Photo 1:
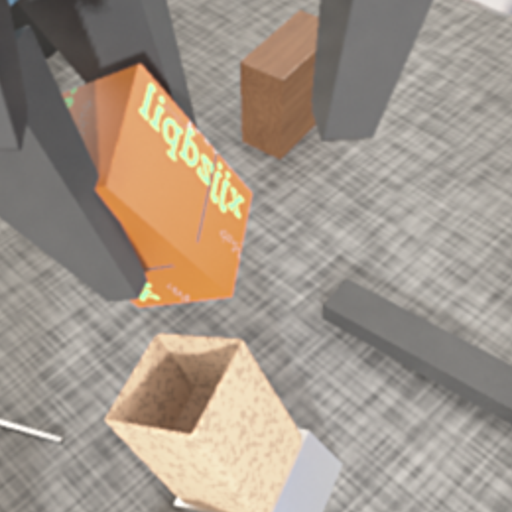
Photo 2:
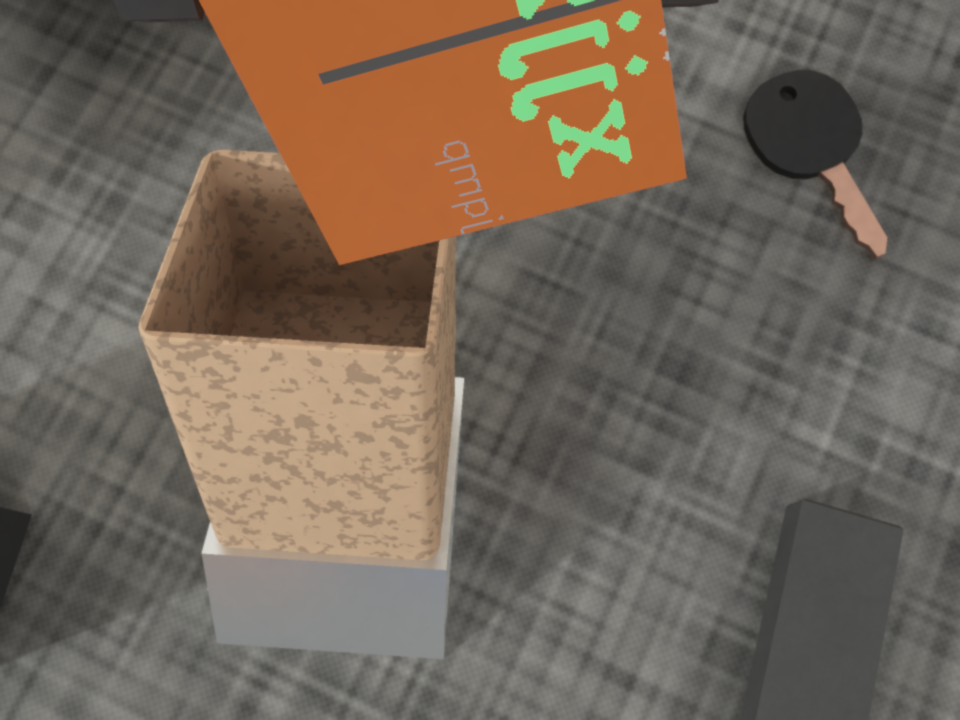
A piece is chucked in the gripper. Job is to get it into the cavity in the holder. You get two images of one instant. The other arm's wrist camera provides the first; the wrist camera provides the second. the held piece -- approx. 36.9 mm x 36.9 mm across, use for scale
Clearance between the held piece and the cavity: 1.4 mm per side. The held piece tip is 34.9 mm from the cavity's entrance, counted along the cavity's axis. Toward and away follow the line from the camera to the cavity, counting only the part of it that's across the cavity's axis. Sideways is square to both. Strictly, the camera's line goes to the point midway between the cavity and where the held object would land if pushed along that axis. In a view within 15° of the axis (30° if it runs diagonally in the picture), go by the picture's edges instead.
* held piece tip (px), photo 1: [194, 252]
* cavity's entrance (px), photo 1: [173, 380]
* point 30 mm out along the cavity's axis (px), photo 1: [129, 325]
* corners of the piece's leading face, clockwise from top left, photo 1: [162, 212], [252, 193], [232, 297], [139, 307]
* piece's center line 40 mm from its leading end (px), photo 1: [116, 180]
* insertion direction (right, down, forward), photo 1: [0.43, 0.60, 0.67]
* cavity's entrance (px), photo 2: [309, 241]
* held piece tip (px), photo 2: [496, 120]
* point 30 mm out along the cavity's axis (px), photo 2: [283, 72]
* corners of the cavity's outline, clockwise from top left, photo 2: [211, 152], [448, 166], [425, 348], [144, 330]
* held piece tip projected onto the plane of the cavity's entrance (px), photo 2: [487, 322]
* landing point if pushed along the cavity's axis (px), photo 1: [238, 323]

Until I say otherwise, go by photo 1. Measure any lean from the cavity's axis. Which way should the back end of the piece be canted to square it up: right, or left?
It should be canted right.

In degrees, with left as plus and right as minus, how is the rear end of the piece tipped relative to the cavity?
+13°

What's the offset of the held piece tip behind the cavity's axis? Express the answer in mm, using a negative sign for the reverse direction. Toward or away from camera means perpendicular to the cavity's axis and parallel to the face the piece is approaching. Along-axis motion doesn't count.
6

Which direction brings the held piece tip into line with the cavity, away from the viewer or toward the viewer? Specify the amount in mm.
toward, 6 mm

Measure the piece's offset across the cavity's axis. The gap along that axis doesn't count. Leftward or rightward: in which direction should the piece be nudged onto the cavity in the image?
Leftward

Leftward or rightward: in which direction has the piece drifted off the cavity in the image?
Rightward

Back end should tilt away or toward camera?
away

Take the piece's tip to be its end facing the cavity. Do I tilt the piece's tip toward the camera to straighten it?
Yes.

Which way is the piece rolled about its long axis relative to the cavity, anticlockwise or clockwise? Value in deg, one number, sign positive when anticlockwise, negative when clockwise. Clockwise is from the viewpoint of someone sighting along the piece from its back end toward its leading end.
7

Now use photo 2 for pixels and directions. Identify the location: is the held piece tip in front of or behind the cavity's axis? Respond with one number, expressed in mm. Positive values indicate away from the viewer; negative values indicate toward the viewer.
-19

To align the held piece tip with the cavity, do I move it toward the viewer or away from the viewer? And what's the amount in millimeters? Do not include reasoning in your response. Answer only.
away, 19 mm
